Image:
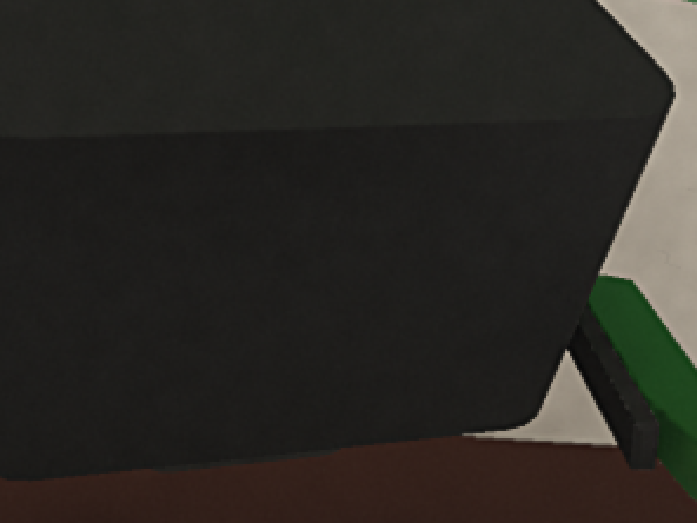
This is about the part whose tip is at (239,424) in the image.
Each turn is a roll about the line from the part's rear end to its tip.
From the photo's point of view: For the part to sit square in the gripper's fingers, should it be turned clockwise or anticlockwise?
clockwise
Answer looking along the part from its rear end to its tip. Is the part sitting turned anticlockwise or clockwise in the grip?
anticlockwise
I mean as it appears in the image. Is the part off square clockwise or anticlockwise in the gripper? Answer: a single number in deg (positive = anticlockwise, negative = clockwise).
11.4
